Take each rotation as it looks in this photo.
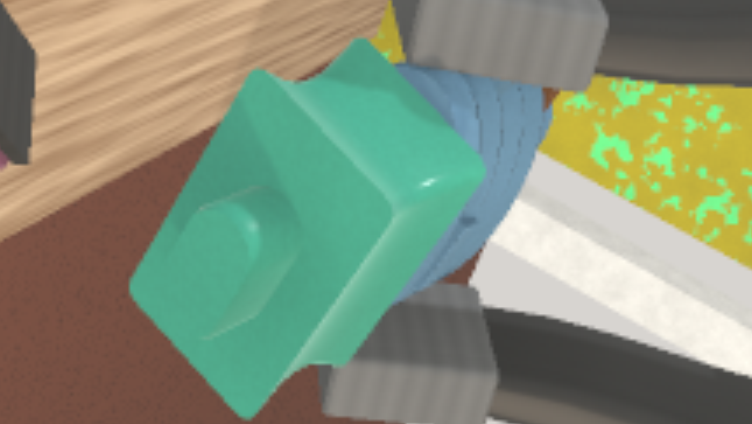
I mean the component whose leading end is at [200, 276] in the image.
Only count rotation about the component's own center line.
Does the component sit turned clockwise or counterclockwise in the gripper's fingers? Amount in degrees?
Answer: Clockwise, 19°
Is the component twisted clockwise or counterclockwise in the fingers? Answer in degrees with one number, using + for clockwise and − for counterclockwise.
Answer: +19
